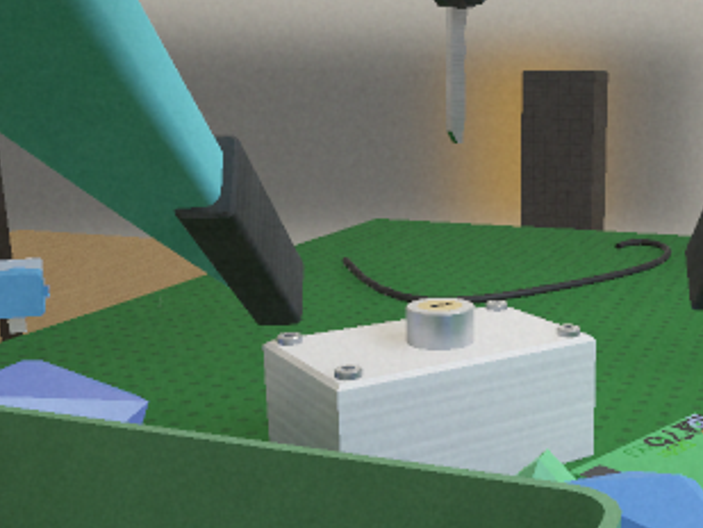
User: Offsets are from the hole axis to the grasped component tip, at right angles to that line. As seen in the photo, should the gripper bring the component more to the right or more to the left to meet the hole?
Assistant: It should bring it more to the left.
